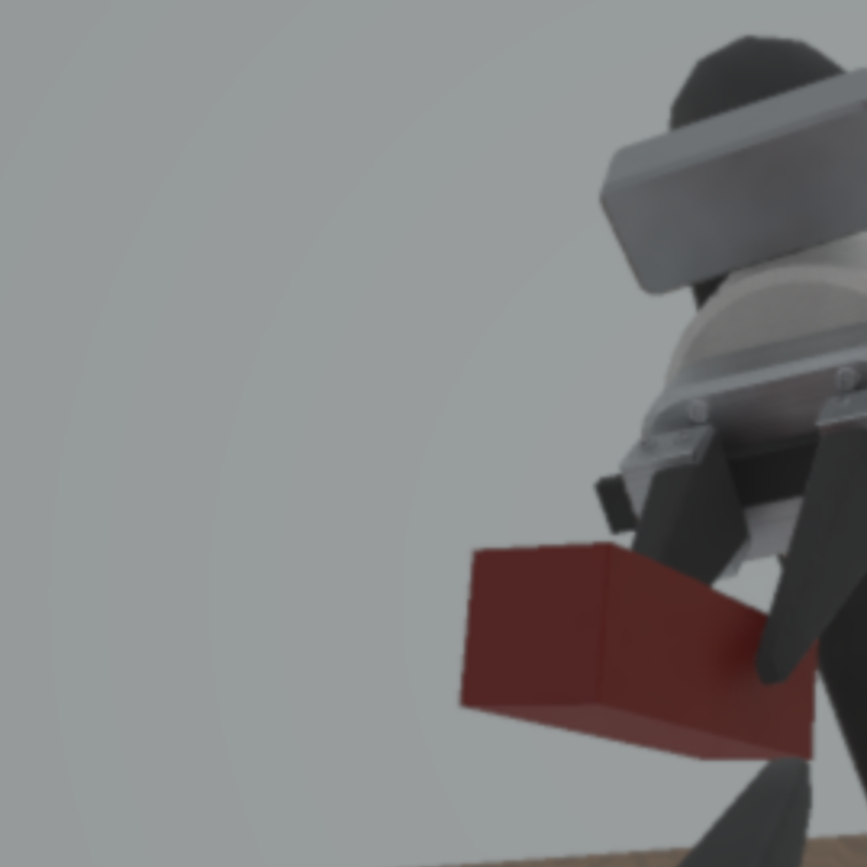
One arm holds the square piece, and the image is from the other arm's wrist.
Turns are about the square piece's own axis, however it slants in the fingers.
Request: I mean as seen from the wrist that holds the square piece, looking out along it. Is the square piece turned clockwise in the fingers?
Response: no

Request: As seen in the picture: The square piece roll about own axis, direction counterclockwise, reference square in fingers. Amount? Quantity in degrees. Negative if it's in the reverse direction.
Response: -9

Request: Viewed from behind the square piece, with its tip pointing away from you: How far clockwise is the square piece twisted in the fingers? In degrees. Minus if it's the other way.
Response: -9

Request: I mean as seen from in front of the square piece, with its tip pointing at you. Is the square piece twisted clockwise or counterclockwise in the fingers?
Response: clockwise
